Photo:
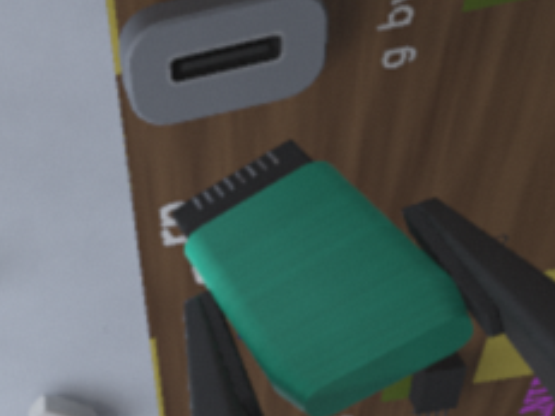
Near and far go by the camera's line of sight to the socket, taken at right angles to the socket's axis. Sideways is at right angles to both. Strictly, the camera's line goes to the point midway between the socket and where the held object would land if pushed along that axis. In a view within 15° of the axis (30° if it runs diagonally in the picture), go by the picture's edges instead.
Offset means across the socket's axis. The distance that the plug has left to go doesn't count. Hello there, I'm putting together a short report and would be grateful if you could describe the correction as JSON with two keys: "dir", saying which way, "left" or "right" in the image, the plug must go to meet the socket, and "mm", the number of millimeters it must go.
{"dir": "right", "mm": 10.9}
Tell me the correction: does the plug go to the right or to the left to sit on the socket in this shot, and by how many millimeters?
To the right, 10.9 millimeters
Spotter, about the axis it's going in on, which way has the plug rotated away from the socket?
Counterclockwise
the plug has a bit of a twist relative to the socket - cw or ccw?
ccw
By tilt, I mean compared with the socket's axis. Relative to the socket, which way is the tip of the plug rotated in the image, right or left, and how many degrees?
Left, 10 degrees
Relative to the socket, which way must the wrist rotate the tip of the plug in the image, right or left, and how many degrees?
Right, 10 degrees
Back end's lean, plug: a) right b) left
a
